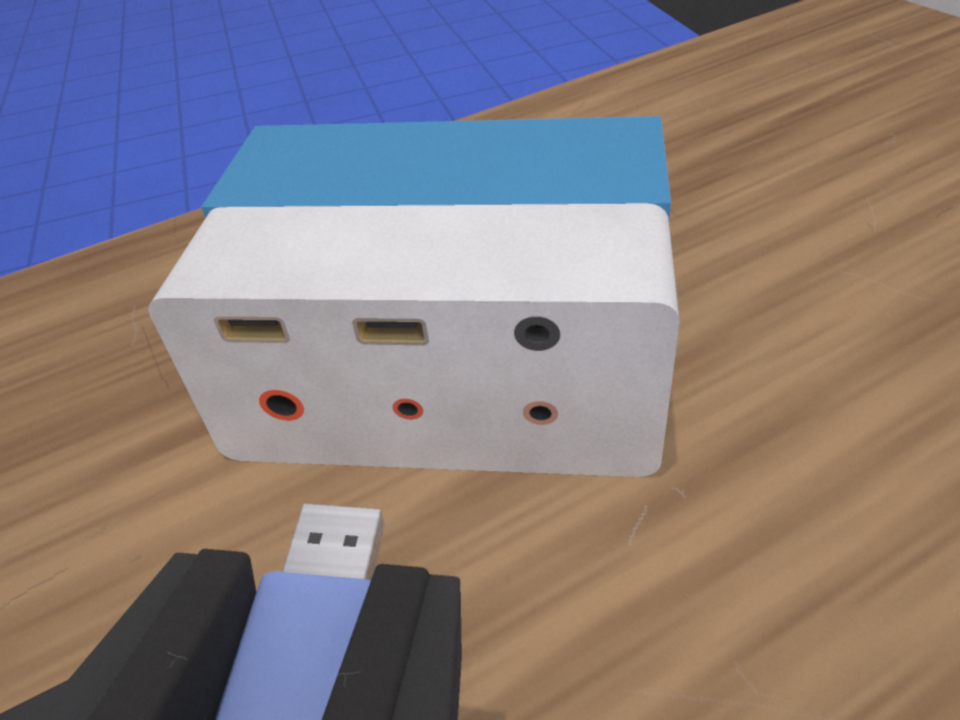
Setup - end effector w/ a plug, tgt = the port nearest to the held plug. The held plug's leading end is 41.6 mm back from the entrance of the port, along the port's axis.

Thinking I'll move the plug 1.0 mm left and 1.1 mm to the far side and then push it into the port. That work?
Not yet. Swing the plug's back end 3° to the near side, pivoting on its tip. Turn it 3° counterclockwise, as seen from its back end. Then make that move, and guide it straight in.

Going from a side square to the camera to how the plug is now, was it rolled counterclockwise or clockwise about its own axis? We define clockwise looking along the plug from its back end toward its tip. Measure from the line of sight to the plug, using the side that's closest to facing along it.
counterclockwise

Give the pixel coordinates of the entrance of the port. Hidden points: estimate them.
(390, 331)

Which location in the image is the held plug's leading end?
(344, 513)

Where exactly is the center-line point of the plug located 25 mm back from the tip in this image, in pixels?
(300, 681)

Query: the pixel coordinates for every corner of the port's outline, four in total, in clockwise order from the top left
(355, 321), (421, 321), (425, 342), (361, 341)

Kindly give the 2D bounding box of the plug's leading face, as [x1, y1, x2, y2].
[302, 502, 385, 524]

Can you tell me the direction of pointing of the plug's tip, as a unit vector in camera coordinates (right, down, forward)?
[0.11, -0.74, 0.67]

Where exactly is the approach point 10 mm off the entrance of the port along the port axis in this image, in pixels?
(379, 368)

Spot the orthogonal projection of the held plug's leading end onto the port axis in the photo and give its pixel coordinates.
(336, 515)

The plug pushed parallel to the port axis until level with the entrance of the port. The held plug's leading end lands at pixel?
(397, 329)
